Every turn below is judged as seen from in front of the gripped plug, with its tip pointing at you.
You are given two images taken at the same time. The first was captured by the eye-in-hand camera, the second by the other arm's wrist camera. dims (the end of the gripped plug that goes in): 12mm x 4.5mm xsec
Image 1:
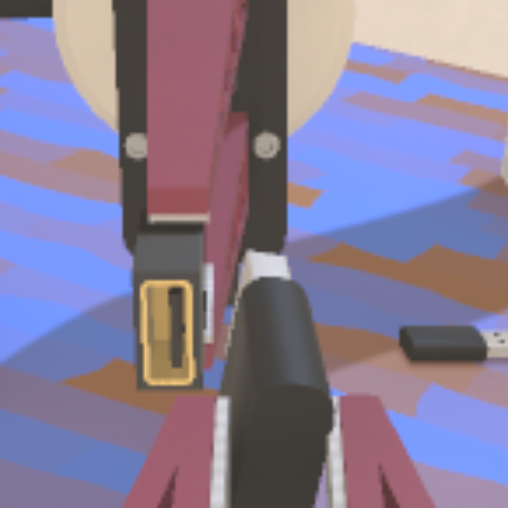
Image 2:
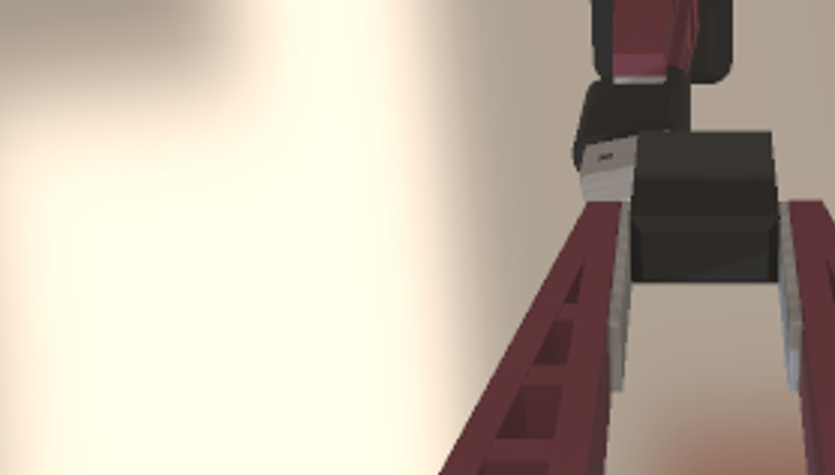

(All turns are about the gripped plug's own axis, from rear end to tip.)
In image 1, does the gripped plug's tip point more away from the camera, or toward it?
away

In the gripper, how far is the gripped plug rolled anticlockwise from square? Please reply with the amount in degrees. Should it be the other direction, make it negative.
+11.9

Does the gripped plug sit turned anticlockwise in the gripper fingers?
yes
